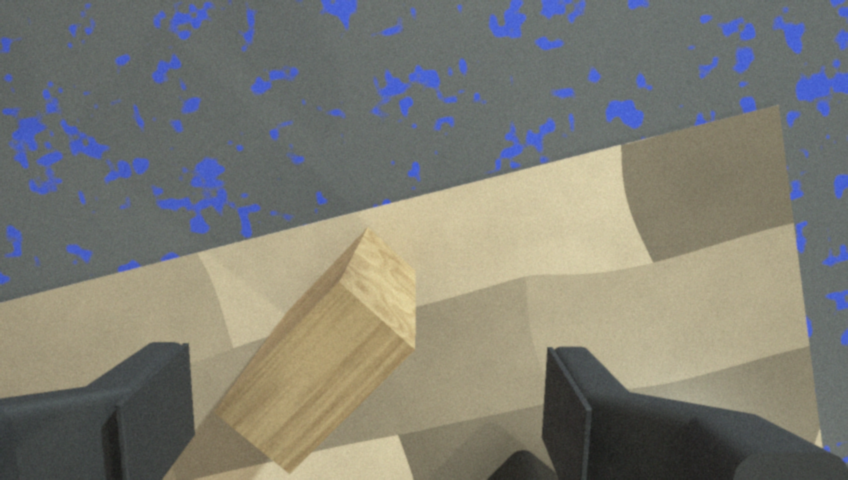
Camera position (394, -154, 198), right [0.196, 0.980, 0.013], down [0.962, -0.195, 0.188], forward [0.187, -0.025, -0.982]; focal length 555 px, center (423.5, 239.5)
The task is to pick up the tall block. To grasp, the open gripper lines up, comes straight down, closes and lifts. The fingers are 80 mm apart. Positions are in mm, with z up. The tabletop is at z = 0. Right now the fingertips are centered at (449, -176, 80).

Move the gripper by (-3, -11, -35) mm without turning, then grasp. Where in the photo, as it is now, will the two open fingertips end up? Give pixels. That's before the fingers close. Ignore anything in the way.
(199, 330) and (476, 333)

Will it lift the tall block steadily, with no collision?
Yes
